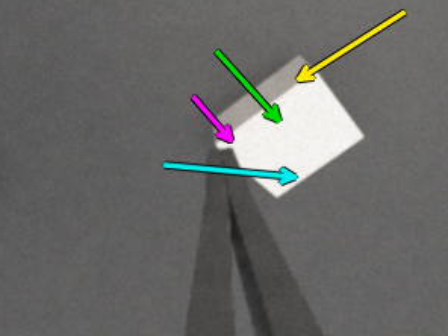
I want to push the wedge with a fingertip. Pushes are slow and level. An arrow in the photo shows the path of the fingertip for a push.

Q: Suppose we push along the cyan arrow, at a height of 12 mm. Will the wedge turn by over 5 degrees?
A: Yes.
